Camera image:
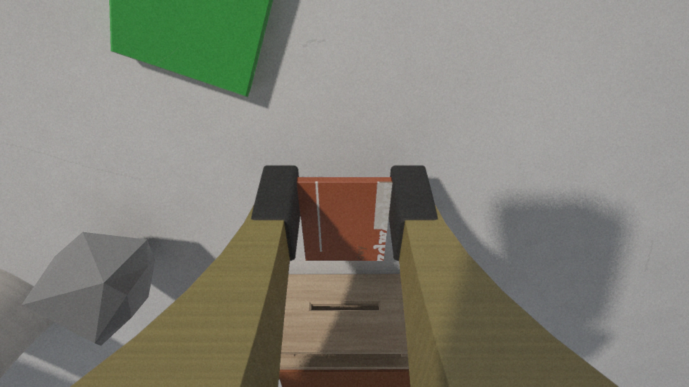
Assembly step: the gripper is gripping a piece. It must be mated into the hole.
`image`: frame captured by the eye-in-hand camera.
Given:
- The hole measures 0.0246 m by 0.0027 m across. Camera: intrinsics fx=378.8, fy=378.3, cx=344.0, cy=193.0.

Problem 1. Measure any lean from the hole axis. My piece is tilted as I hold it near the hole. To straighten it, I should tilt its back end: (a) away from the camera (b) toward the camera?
b

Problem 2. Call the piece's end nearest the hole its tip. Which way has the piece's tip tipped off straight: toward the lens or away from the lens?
Toward the lens, by 2°.

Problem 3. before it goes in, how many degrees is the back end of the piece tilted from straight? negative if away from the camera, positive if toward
-2°
